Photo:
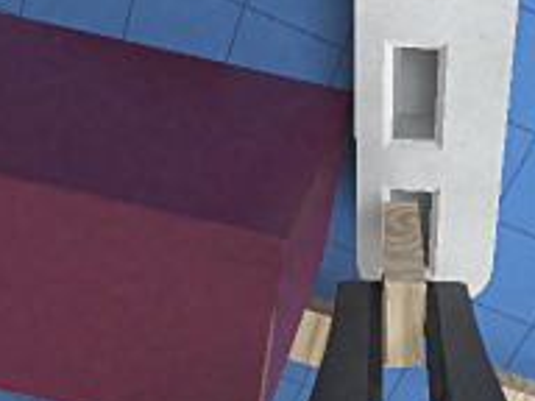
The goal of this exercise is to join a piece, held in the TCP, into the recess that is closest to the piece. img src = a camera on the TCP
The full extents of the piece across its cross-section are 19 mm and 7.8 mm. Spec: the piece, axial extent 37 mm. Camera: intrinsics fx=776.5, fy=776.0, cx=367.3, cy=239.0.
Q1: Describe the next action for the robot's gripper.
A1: Tilt the piece's back end 6.4 degrees left and 2.9 degrees away from the camera, pivoting on its leading end. Shift the piece 2.0 mm right and 1.1 mm away from the camera. Then guide it straight in.
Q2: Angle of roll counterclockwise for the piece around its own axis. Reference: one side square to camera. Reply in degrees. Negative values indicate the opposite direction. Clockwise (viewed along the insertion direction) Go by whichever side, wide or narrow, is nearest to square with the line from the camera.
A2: -3.6
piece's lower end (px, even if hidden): [399, 237]
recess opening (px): [409, 233]
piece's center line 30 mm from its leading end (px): [402, 308]
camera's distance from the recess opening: 18.5 cm
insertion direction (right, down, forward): [0.13, -0.49, 0.86]
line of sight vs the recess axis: 29.5 degrees
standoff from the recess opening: 4.7 mm
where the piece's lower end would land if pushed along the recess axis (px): [401, 228]
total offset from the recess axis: 2.3 mm
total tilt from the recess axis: 7.0 degrees
